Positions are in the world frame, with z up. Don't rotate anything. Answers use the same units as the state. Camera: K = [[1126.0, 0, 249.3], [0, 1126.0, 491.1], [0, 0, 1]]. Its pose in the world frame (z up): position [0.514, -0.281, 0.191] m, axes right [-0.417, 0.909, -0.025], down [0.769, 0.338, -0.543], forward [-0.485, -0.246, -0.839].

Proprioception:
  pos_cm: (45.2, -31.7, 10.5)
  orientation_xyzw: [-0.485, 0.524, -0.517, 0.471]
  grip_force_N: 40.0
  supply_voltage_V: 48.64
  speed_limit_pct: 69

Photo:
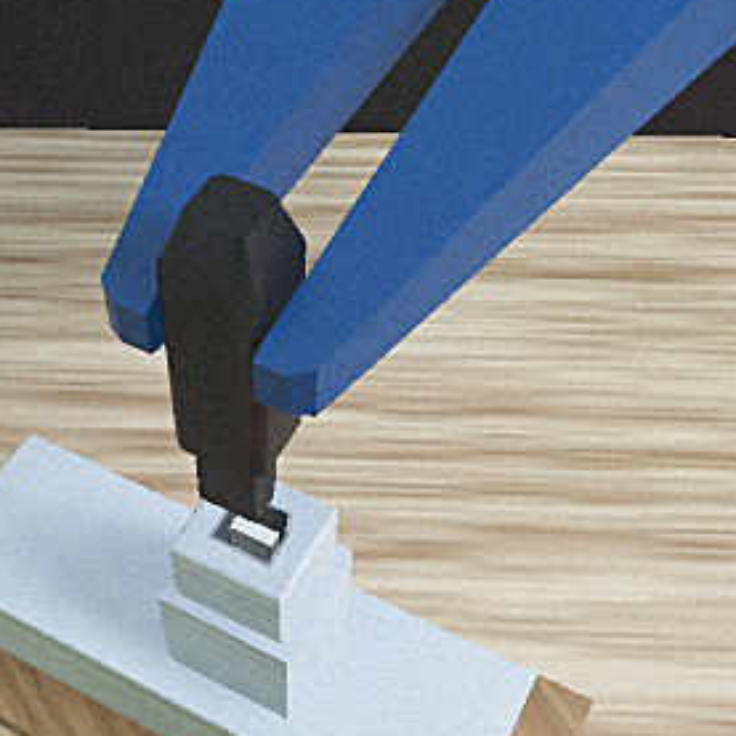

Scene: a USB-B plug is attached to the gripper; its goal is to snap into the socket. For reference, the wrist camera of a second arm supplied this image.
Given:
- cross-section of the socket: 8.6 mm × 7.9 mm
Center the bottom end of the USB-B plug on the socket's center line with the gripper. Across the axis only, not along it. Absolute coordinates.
(44.9, -31.7, 10.5)
